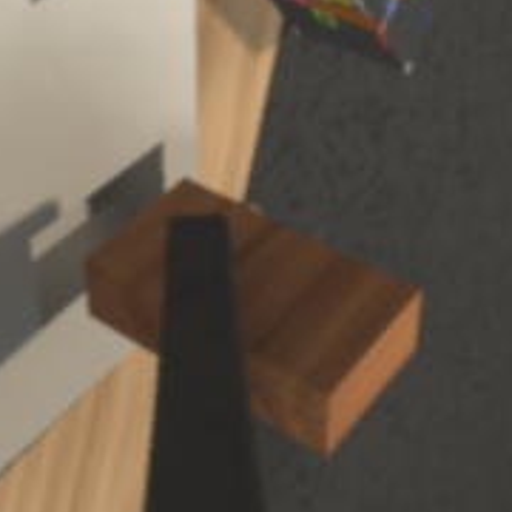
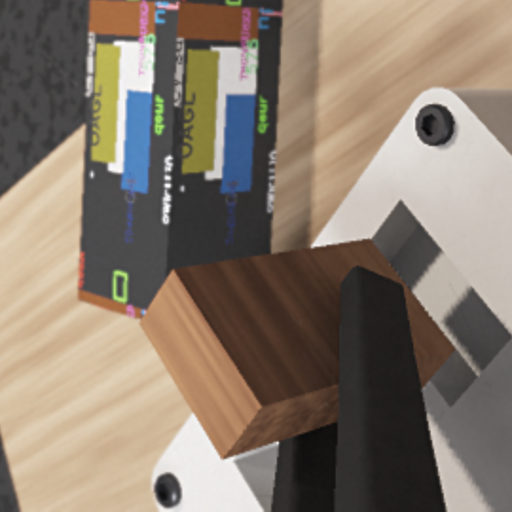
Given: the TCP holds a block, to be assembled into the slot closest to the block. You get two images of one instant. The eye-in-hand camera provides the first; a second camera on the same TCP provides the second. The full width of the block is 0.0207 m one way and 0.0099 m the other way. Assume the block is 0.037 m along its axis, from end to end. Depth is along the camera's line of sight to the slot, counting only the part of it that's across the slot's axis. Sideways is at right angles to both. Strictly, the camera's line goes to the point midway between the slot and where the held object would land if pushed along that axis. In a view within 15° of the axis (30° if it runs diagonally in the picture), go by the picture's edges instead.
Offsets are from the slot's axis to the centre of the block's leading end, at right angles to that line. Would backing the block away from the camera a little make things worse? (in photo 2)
Yes

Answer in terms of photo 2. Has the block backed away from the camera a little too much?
Yes

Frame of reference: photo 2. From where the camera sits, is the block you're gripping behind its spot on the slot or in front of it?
Behind

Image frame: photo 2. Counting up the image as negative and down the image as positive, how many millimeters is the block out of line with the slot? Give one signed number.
+1 mm

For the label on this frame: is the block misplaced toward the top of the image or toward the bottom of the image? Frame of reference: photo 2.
Bottom
